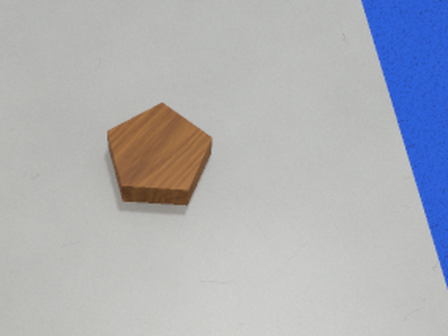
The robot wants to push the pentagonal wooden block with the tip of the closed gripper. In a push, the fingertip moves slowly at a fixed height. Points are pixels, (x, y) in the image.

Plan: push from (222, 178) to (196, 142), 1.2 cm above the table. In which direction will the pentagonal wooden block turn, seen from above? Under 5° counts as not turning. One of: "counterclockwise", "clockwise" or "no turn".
counterclockwise
